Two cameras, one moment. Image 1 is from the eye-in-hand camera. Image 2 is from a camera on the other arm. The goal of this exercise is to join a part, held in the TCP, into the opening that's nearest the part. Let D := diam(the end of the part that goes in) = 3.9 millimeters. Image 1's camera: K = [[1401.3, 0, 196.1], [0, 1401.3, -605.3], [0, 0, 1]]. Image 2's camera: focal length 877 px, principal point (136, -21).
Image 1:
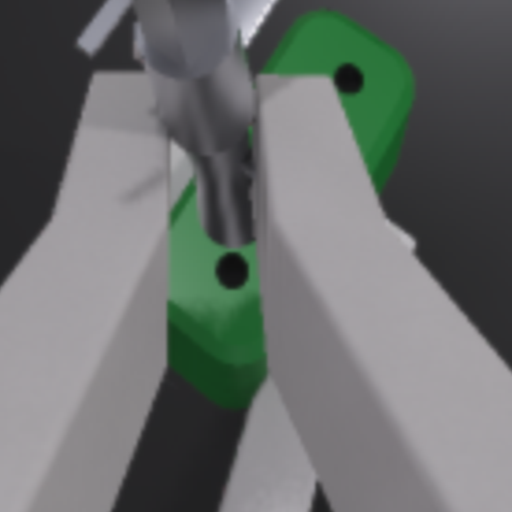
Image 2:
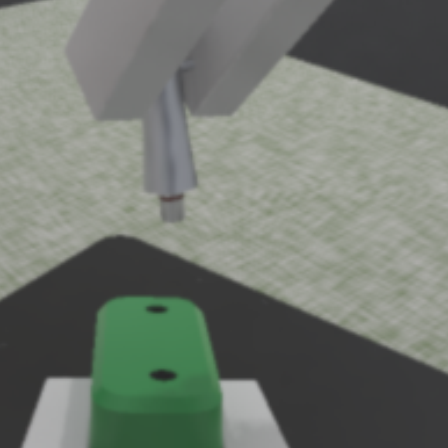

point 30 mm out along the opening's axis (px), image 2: (165, 182)
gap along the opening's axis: 24.5 mm
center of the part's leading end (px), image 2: (173, 218)
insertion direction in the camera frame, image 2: [-0.01, 1.00, -0.03]
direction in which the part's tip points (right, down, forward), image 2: [0.10, 1.00, 0.01]
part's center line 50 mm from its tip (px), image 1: (188, 33)

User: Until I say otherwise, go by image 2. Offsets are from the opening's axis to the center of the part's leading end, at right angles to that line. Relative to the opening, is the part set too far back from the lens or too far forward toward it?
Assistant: Too far forward toward the lens, 1.0 mm.
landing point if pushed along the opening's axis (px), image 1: (235, 284)
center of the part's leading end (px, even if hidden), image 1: (238, 222)
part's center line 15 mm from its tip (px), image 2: (164, 123)
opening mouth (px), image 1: (232, 270)
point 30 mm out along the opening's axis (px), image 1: (235, 192)
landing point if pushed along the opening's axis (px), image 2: (171, 378)
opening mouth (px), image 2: (163, 375)

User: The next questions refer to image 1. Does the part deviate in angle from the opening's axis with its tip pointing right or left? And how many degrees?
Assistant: right, 7°

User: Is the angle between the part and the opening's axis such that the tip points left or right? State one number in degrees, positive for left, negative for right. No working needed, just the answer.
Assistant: -7
